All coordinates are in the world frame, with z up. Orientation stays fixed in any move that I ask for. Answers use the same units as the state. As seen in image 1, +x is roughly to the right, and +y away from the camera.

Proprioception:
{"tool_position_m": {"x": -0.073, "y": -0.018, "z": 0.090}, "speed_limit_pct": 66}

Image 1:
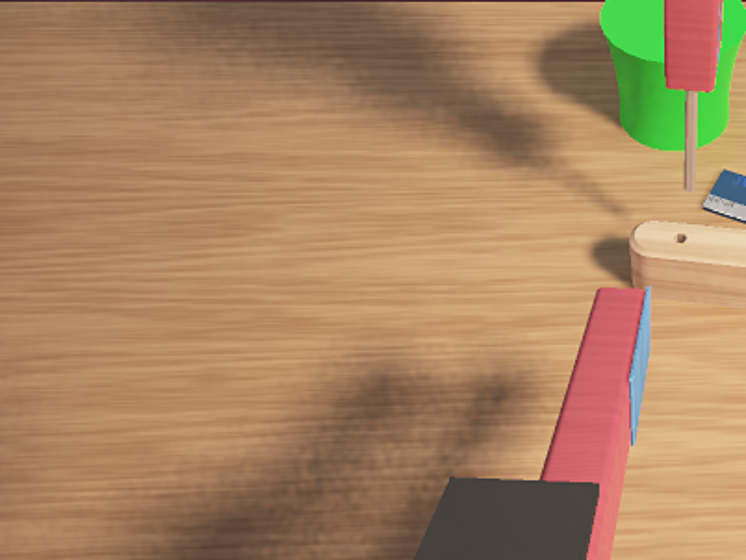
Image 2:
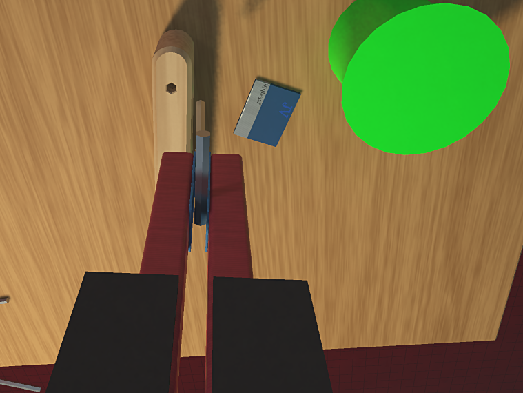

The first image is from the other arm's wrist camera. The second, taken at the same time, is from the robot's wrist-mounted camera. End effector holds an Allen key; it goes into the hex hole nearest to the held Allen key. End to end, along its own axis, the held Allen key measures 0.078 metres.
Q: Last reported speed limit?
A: 66%
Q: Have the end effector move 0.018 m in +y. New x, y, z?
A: {"x": -0.073, "y": 0.000, "z": 0.090}
